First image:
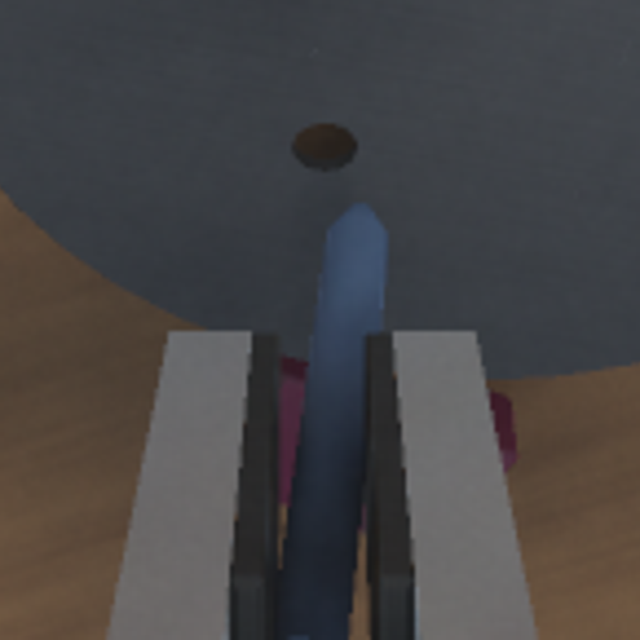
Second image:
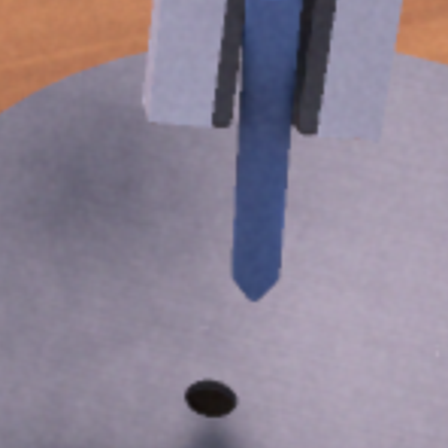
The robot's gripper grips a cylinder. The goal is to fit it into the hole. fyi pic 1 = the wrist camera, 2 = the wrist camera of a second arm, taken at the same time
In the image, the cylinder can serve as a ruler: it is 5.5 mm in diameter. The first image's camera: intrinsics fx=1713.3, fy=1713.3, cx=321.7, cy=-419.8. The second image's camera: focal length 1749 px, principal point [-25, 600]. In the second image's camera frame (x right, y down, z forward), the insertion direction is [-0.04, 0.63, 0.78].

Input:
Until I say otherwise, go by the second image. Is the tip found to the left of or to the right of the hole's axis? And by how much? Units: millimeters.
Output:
right, 2.5 mm

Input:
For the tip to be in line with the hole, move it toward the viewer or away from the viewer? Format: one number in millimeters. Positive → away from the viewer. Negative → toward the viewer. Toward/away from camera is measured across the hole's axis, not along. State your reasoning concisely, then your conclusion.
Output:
The second image: tip at [254, 295], hole at [211, 398]
The first image: tip at [361, 209], hole at [324, 147]
Let g be the gap along the axis, d the offset away from the second image's camera, and s the offset to the right in the second image
s ≈ 2.5 mm
In the second image it looks 12.3 mm out along the axis: 0.72 g + 0.69 d - 0.01 s = 12.3
In the first image it looks 5.2 mm out along the axis: 0.72 g - 0.68 d + 0.11 s = 5.2
Solving: g = 11.9 mm, d = 5.4 mm
Final answer: -5.4

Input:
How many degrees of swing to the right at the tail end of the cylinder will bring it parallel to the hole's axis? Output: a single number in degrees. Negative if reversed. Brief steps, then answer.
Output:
Tip at [254, 295]
30 mm back along its center line: [268, 67]
If it were straight, that would be at [303, 69]
The difference has a component of 34.1 px to the left
At about 9.94 px/mm, that's 34.1 / 9.94 = 3.4 mm
Its tail end leans asin(3.4 / 30) = 7° that way, so its tip points to the right
Final answer: +7
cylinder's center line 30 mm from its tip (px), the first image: [322, 531]
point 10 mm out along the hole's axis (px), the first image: [324, 231]
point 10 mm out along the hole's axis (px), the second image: [223, 335]
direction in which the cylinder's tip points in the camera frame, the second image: [0.07, 0.63, 0.77]
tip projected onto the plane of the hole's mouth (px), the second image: [237, 372]
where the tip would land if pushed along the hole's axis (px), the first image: [358, 110]

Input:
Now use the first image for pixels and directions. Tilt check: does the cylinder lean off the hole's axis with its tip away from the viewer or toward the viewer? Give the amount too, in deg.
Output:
0°
